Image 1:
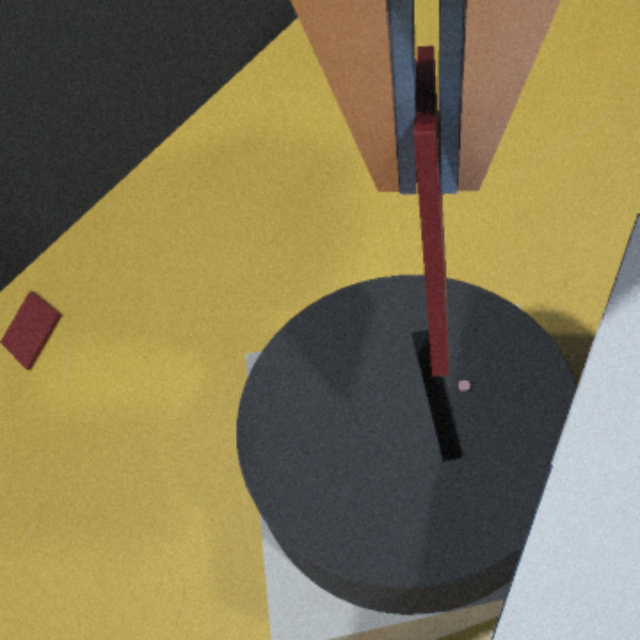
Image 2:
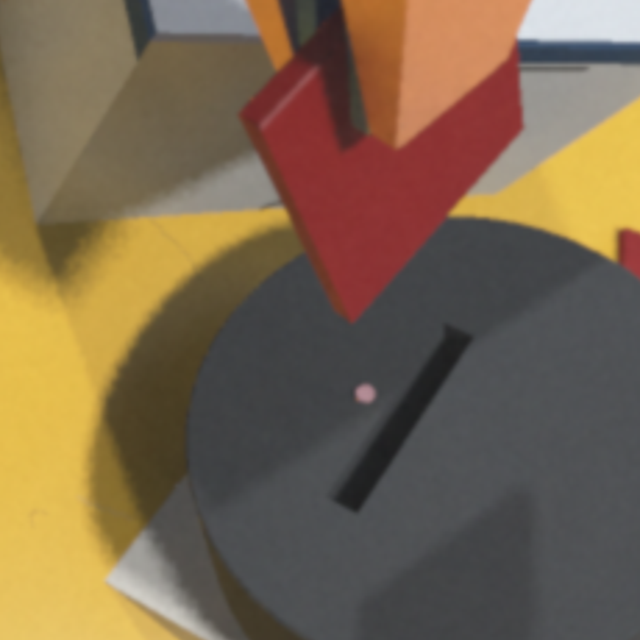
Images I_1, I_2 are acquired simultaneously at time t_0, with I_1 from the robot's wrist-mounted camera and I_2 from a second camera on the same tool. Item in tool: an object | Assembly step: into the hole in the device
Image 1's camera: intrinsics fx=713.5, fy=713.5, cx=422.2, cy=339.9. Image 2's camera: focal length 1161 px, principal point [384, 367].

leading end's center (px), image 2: [431, 219]

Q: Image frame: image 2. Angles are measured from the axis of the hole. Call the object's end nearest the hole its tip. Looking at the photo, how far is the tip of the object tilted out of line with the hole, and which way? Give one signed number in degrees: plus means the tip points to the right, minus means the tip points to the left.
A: 8°
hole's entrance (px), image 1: [437, 391]
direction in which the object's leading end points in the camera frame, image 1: [0.06, 0.75, 0.65]

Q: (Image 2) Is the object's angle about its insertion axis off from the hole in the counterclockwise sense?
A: No.

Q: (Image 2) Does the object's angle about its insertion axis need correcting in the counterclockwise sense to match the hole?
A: Yes.
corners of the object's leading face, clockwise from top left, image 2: [506, 118], [524, 130], [352, 324], [335, 311]
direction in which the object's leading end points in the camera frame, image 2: [0.15, 0.35, 0.93]
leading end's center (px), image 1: [439, 315]
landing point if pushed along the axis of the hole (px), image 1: [438, 410]

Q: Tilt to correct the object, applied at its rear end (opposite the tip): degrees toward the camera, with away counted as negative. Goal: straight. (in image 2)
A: -14°
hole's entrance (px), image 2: [403, 413]
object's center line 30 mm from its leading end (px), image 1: [426, 101]
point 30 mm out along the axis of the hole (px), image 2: [405, 228]
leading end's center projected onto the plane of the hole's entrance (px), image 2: [424, 390]
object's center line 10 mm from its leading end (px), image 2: [416, 162]

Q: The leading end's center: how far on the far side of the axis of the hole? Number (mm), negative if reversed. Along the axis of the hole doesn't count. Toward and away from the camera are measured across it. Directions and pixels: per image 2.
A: 2.9
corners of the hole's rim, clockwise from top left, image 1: [411, 332], [432, 328], [466, 457], [443, 461]
